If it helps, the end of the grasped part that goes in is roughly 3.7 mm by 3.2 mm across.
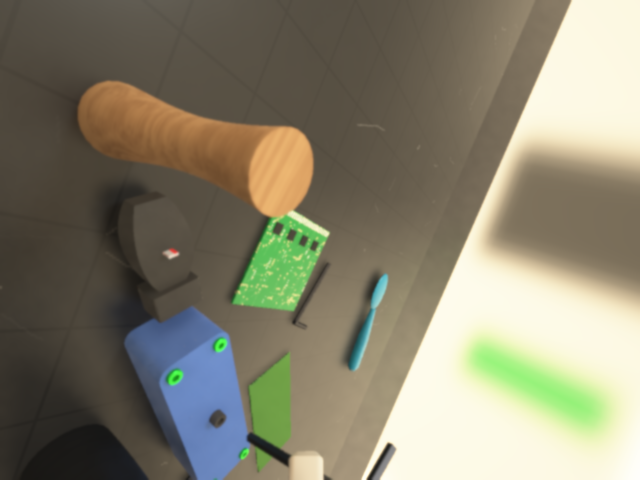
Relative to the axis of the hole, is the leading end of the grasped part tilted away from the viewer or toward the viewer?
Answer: Away

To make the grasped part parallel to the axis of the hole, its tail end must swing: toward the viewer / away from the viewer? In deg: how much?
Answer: Away, 26 degrees

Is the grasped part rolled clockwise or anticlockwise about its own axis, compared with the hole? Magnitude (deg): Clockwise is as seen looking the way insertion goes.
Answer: Hard to tell from this view: somewhere between 27 degrees clockwise and 15 degrees anticlockwise. I'd look again from closer, or from another side.

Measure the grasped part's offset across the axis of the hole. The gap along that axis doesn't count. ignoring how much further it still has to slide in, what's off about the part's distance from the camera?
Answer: it's too close
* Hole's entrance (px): (220, 421)
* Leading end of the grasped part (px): (249, 436)
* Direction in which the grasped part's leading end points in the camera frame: [-0.71, 0.07, 0.70]
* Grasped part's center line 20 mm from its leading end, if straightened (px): (288, 475)
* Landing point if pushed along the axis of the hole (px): (202, 389)
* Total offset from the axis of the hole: 29.6 mm
